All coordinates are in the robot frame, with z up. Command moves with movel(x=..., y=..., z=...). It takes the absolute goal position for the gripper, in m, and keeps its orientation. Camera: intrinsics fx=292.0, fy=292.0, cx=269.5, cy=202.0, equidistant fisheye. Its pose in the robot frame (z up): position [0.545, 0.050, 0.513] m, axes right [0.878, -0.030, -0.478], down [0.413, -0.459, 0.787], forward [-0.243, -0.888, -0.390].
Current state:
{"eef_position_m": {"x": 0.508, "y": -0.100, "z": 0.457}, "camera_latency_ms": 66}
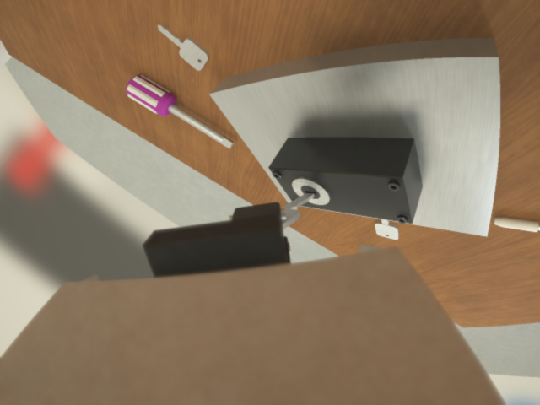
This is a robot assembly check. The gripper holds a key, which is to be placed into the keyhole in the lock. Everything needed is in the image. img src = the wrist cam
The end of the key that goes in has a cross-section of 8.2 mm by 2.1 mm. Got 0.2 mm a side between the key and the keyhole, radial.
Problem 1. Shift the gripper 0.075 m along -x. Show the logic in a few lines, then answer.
Now at {"x": 0.508, "y": -0.100, "z": 0.457}
Move by {"x": -0.075, "y": 0.000, "z": 0.000}
x: 0.508 - 0.075 = 0.433
y: -0.100 + 0.000 = -0.100
z: 0.457 + 0.000 = 0.457
Final answer: movel(x=0.433, y=-0.100, z=0.457)
